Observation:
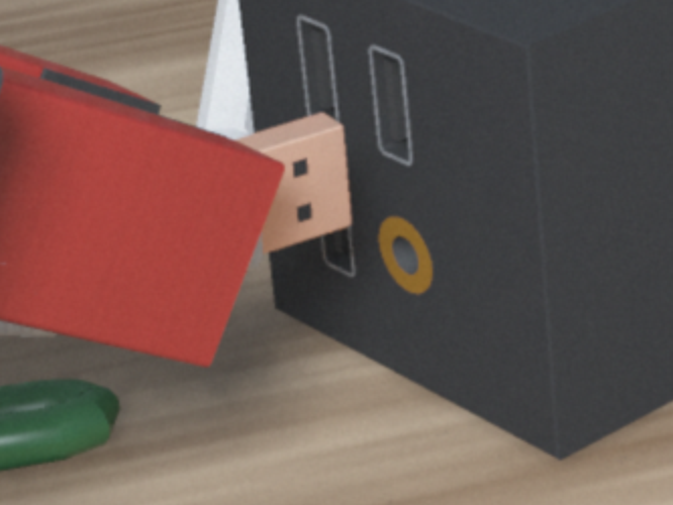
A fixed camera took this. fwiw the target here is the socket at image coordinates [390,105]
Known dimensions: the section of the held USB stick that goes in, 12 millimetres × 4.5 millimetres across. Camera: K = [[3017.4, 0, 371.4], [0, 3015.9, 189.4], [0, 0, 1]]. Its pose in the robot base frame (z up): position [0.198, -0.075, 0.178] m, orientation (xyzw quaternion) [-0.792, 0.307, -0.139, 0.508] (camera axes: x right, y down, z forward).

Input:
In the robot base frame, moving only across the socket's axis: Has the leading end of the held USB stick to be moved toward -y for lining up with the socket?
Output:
No
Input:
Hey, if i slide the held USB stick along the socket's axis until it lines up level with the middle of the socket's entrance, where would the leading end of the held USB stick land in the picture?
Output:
(421, 132)
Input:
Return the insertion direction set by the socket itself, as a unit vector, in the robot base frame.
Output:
[1.00, 0.00, 0.00]
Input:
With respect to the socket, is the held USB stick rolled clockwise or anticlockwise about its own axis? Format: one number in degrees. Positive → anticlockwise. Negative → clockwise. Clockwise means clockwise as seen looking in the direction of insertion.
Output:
0
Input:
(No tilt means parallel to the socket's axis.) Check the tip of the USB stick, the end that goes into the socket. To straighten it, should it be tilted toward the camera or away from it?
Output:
Away from it
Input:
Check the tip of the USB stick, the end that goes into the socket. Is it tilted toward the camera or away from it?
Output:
Toward the camera
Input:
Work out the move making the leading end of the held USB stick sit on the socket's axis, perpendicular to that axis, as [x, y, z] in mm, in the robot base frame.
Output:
[0.0, 5.0, 1.8]
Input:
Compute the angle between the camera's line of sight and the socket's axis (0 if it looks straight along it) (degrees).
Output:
57
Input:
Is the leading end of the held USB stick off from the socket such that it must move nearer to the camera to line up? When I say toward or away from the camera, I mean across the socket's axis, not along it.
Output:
No
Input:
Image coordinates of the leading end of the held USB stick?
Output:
(338, 168)
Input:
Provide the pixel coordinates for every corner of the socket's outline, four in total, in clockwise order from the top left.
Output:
(371, 47), (400, 59), (410, 162), (381, 149)
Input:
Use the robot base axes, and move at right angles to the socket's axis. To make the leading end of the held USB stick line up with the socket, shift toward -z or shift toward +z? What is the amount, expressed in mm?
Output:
1.8 mm +z
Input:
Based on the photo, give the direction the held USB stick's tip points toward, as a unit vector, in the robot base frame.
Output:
[0.99, -0.15, -0.02]
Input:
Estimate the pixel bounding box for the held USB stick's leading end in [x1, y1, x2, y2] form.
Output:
[323, 111, 353, 225]
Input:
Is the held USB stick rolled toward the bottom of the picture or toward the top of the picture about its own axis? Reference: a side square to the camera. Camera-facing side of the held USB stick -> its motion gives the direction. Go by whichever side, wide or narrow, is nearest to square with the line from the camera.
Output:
Down
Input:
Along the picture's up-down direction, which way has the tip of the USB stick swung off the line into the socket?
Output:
Downward
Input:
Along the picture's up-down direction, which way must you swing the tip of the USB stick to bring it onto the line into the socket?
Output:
Upward
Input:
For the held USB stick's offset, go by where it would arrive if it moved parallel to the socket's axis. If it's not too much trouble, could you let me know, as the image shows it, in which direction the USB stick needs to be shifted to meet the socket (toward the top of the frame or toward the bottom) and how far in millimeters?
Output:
Toward the top of the frame, 4.0 mm
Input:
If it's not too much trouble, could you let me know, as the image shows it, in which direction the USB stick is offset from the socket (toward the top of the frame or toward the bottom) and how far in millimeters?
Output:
Toward the bottom of the frame, 4.0 mm
